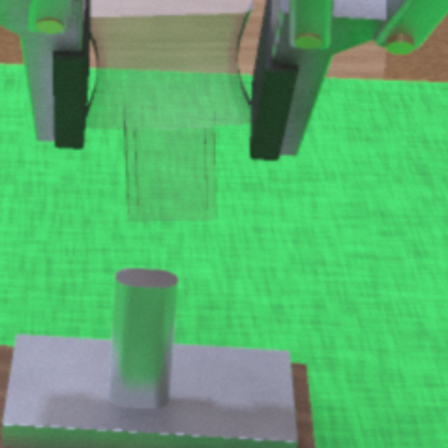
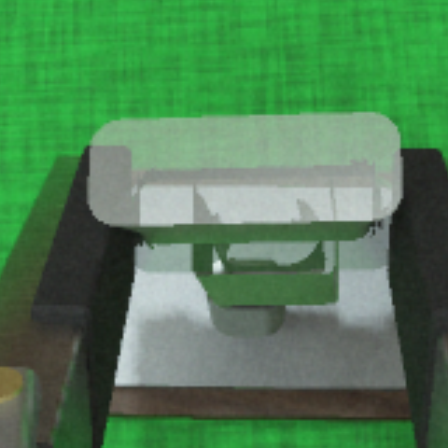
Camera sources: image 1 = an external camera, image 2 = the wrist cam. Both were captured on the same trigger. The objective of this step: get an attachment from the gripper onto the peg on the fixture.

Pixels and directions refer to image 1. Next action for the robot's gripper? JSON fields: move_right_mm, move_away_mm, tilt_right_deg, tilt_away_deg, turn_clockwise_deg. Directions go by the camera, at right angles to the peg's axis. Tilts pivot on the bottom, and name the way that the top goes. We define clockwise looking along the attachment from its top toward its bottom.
{"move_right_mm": -3.9, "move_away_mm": -0.3, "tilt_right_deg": 6, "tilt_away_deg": -1, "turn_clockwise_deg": 0}
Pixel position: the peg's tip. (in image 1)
(146, 277)
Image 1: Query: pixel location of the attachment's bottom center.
(172, 207)
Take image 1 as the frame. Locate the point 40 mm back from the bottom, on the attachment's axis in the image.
(165, 9)
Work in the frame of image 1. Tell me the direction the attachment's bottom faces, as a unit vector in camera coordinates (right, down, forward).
[0.03, 0.93, 0.37]
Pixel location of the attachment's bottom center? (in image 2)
(275, 261)
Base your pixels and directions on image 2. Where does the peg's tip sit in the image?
(246, 283)
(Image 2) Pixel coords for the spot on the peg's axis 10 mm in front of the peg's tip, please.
(246, 270)
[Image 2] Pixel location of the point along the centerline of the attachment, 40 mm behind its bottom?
(244, 171)
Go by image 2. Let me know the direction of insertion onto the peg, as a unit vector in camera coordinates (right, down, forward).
[0.02, 0.25, 0.97]
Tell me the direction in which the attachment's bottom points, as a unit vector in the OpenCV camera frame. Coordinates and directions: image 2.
[0.11, 0.27, 0.96]
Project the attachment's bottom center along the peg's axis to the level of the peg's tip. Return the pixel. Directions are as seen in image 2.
(273, 283)
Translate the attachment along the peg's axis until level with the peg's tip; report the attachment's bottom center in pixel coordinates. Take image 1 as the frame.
(167, 278)
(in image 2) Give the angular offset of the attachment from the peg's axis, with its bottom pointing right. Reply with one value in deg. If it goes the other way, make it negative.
+6
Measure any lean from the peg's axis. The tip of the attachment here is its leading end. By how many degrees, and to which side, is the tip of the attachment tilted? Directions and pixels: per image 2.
6° to the right
